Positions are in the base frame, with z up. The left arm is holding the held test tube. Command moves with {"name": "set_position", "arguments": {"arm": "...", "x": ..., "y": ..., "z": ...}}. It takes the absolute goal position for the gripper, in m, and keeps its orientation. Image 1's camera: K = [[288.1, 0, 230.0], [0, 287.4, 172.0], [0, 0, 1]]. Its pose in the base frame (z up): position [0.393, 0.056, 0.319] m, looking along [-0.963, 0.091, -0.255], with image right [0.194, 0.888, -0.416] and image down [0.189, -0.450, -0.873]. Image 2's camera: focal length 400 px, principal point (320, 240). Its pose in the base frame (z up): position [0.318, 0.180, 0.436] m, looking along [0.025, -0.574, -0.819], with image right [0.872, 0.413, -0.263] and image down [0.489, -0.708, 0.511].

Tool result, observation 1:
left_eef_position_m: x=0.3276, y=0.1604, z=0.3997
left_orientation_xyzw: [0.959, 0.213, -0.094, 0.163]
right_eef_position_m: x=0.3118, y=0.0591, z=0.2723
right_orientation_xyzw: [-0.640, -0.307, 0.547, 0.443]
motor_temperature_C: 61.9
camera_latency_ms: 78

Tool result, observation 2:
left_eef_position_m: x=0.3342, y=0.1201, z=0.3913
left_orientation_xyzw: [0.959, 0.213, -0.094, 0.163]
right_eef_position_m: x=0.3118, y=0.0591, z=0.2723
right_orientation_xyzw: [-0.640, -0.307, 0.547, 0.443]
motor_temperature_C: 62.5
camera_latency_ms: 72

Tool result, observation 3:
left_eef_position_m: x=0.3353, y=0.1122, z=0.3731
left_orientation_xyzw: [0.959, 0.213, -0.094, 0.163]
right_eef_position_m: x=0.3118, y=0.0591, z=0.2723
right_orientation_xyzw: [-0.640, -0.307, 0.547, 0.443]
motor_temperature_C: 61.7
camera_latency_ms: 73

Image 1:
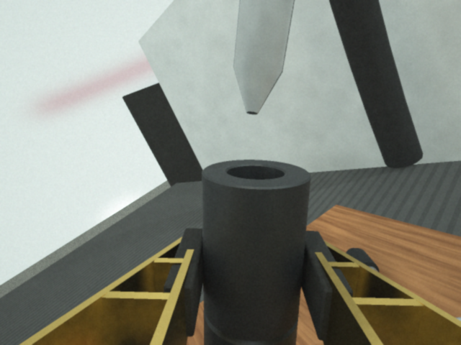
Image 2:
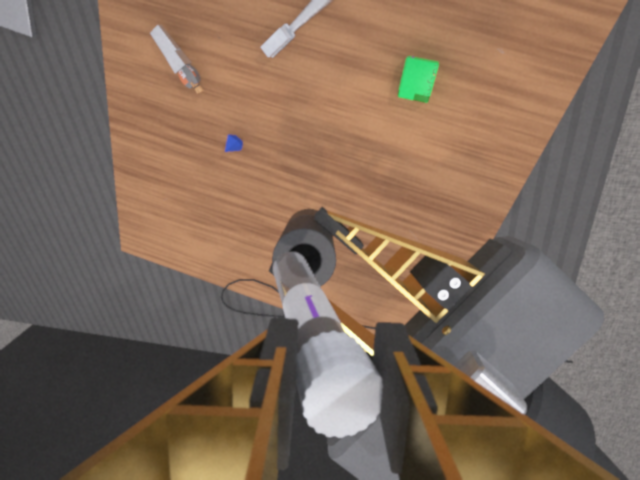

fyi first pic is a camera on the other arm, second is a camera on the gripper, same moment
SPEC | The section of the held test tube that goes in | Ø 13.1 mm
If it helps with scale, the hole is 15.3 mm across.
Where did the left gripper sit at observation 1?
x=0.3276, y=0.1604, z=0.3997
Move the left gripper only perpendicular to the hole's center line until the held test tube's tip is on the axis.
{"name": "set_position", "arguments": {"arm": "left", "x": 0.3431, "y": 0.1114, "z": 0.3729}}
